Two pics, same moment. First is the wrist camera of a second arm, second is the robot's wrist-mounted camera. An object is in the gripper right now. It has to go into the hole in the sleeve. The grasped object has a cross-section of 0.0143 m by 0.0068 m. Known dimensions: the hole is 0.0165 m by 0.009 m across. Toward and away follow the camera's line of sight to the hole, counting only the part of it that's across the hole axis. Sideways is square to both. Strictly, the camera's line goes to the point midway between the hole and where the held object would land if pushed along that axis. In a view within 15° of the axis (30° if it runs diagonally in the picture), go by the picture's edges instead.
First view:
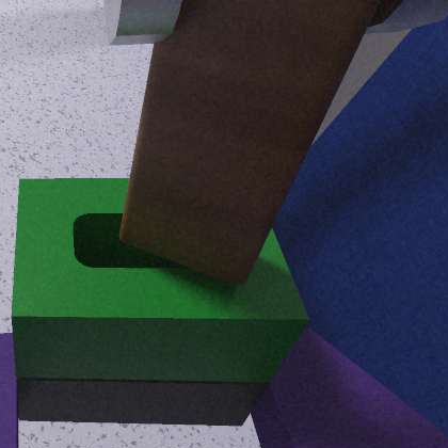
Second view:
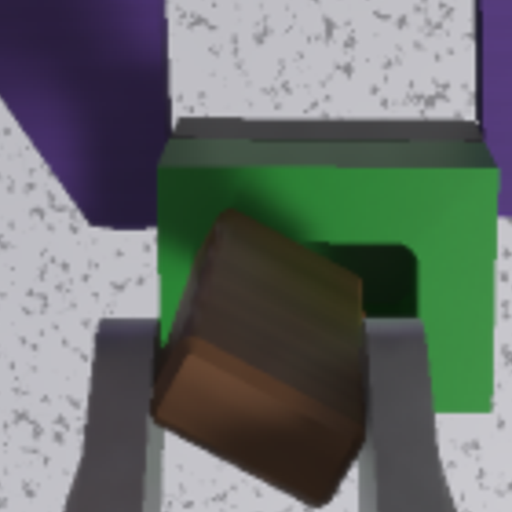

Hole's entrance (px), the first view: (144, 239)
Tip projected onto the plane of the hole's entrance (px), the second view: (278, 271)
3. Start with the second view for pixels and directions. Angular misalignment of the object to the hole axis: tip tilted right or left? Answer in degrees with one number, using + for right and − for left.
+1
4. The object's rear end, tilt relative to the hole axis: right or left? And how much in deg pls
Left, 1 deg
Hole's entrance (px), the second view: (326, 291)
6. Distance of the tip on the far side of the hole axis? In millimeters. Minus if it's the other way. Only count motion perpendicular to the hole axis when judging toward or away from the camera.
-1.7
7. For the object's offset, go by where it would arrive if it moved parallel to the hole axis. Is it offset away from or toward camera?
Toward
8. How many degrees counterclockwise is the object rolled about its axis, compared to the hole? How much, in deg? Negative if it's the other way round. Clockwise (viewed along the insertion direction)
-28
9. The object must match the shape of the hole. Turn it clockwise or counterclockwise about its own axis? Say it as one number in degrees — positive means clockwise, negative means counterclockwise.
-28
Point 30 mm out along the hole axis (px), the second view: (329, 404)
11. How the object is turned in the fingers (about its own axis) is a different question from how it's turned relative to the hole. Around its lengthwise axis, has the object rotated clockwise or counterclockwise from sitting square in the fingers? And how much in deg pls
Clockwise, 28 deg
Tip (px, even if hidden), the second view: (278, 272)
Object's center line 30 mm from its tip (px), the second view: (261, 381)
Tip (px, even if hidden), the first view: (185, 248)
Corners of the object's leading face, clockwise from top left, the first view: (141, 217), (246, 255), (234, 284), (125, 243)
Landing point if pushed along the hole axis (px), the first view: (184, 250)
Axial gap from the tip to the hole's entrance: 0.2 mm
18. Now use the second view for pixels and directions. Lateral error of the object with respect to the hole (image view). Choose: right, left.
Left
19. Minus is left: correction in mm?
4.4 mm
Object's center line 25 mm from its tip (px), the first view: (255, 29)
